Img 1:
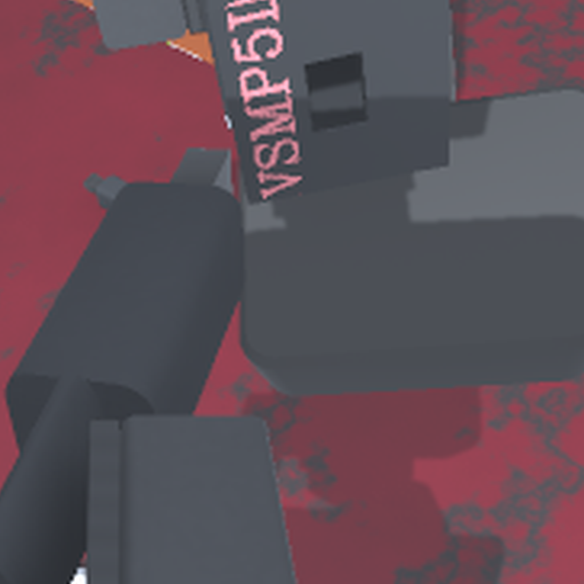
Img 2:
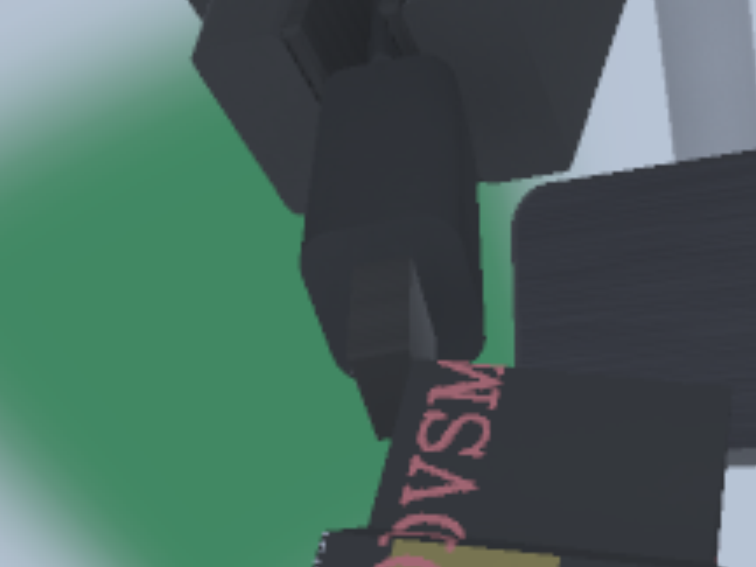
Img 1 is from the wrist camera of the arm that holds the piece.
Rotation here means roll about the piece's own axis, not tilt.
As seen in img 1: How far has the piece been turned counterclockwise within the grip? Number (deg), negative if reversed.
7

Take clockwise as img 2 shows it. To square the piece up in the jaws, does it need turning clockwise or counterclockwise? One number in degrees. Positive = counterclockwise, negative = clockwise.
7

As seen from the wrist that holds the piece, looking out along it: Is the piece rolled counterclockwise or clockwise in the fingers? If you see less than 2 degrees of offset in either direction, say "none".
Counterclockwise

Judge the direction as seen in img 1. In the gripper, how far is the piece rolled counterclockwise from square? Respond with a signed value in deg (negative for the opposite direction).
7

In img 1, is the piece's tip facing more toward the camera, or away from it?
Away
